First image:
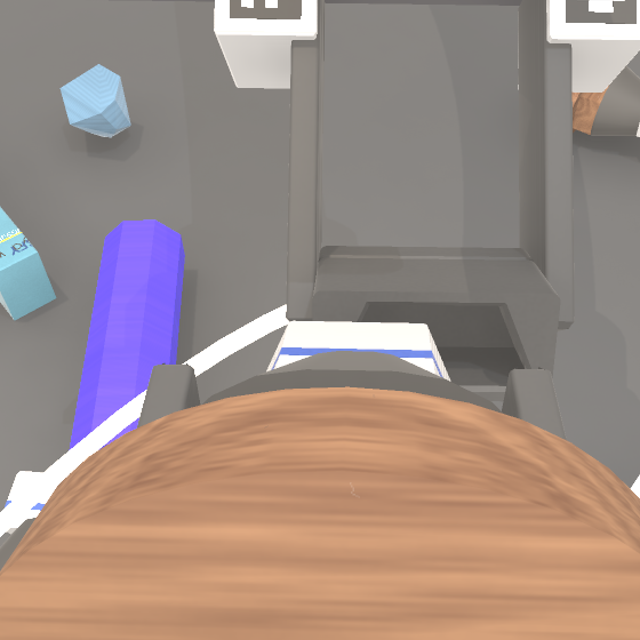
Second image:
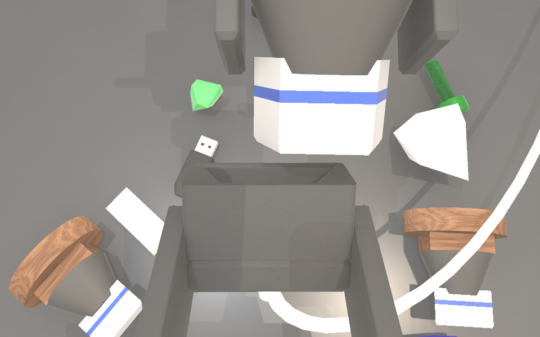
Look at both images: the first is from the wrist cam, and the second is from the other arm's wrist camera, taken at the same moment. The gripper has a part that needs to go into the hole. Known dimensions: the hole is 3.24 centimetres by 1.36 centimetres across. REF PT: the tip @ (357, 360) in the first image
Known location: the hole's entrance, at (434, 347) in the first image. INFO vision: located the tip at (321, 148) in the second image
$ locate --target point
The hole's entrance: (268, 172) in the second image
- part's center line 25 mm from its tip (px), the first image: (353, 444)
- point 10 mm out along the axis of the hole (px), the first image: (440, 374)
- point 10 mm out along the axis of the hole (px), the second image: (268, 130)
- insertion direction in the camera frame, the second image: [0.00, 0.96, 0.29]
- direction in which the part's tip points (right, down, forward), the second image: [-0.02, 0.96, 0.29]
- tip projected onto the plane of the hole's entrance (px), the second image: (320, 173)
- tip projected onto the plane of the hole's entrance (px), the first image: (357, 345)
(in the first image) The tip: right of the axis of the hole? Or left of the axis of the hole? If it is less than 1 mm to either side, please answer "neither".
left
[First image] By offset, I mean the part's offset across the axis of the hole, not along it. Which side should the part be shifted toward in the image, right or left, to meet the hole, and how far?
Right, 11.8 mm
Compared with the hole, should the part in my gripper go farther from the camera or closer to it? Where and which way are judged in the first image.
It should go farther from the camera.
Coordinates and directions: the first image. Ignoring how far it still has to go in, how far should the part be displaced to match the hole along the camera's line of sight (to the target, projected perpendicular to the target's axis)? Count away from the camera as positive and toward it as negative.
+2.0 mm
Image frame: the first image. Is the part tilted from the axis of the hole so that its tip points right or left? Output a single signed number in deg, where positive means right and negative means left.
1
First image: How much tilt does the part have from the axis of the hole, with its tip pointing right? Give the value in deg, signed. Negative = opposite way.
1
